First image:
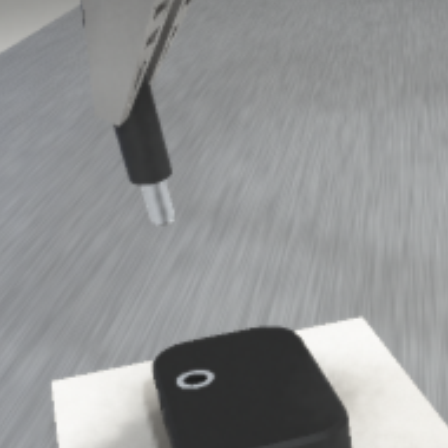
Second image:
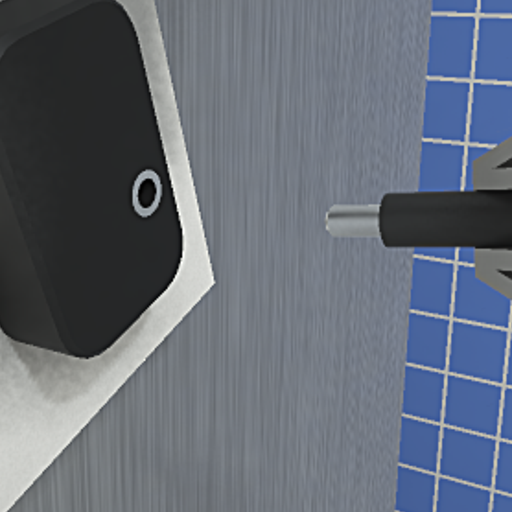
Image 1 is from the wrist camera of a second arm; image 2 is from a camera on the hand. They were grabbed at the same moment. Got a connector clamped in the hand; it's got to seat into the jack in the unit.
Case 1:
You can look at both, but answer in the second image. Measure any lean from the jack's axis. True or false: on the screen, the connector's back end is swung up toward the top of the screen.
True
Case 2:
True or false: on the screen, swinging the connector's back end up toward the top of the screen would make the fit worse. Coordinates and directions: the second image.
True
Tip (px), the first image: (163, 221)
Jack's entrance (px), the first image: (195, 379)
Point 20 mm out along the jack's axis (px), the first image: (179, 303)
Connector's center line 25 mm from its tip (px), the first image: (133, 112)
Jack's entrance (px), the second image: (146, 193)
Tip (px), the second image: (329, 221)
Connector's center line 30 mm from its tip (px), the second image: (499, 218)
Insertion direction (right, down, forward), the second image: [-0.90, -0.14, 0.40]
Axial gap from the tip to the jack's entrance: 39.9 mm
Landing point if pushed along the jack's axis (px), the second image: (146, 193)
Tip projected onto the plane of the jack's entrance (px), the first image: (195, 379)
